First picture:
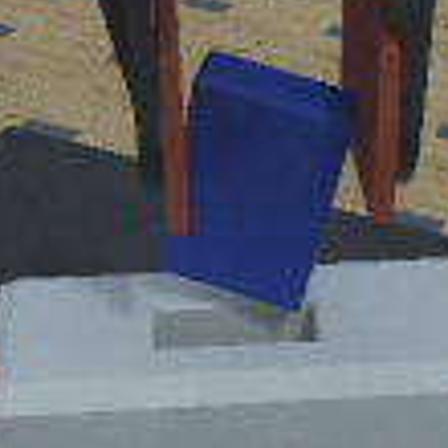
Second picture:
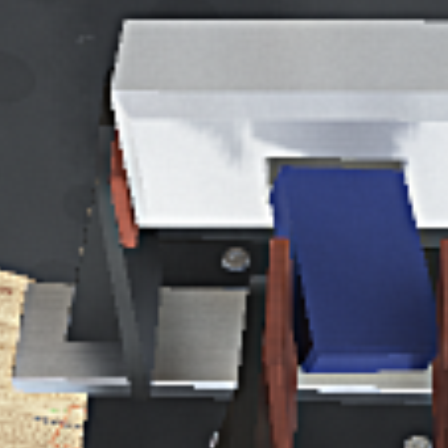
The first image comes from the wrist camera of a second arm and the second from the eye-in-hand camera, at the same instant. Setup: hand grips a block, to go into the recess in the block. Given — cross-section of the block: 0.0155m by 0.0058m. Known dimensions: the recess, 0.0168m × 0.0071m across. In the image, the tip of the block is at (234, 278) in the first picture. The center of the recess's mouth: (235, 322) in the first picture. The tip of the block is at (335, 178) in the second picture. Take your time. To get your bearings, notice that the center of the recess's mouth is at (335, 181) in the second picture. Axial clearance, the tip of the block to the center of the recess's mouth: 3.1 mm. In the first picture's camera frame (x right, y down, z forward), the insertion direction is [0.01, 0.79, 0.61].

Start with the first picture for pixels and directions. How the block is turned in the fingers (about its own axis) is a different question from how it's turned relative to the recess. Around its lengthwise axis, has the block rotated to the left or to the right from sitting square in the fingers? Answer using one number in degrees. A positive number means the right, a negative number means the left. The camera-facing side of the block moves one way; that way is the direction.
-17.9
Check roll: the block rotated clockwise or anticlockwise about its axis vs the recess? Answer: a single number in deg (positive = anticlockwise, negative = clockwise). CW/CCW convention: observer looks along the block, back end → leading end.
-16.9
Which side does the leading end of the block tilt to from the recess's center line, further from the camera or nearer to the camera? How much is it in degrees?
10.0° further
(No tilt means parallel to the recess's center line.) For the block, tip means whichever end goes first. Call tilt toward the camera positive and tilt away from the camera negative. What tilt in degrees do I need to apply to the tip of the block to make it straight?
+10.0°
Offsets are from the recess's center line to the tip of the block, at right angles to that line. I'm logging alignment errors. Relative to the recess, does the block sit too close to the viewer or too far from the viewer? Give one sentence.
It sits too far from the viewer.
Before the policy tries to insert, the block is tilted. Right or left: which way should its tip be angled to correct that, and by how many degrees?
Right, 11.0 degrees
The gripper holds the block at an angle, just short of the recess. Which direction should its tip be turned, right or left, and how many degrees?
Right, 11.0 degrees
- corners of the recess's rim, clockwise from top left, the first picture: (156, 307), (310, 299), (317, 337), (157, 346)
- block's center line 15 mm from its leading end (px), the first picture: (260, 170)
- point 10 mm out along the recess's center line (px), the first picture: (233, 242)
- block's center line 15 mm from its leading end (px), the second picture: (357, 283)
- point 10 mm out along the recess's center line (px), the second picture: (333, 240)
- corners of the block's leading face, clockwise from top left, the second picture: (284, 165), (394, 169), (383, 190), (275, 186)
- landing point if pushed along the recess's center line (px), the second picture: (336, 160)
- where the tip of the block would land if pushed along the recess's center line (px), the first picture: (235, 302)
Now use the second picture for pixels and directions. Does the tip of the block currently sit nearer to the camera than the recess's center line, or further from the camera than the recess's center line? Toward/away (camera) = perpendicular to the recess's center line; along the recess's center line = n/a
nearer
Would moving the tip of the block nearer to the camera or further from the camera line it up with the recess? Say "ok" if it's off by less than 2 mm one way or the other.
further
